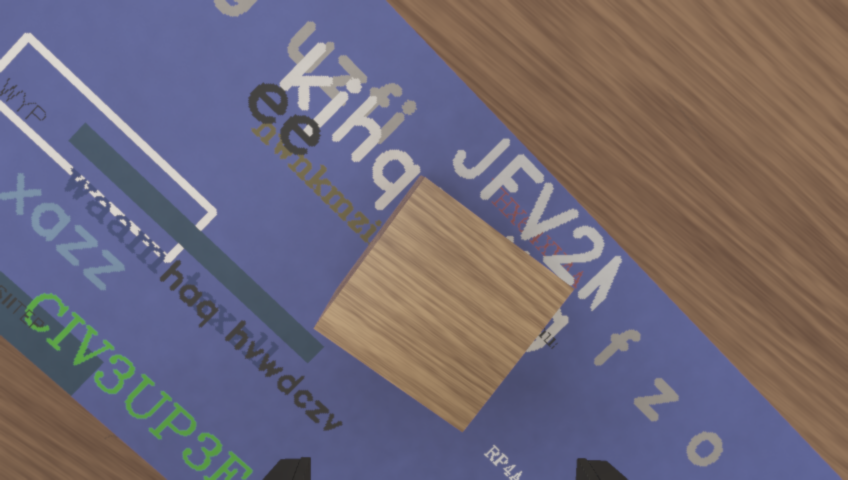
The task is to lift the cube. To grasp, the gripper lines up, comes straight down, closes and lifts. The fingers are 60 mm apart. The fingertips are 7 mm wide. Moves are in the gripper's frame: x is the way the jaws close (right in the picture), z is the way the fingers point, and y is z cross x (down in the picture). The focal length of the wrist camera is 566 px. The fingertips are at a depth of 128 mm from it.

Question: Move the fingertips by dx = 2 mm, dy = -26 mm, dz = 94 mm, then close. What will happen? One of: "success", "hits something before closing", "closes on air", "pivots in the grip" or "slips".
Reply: hits something before closing
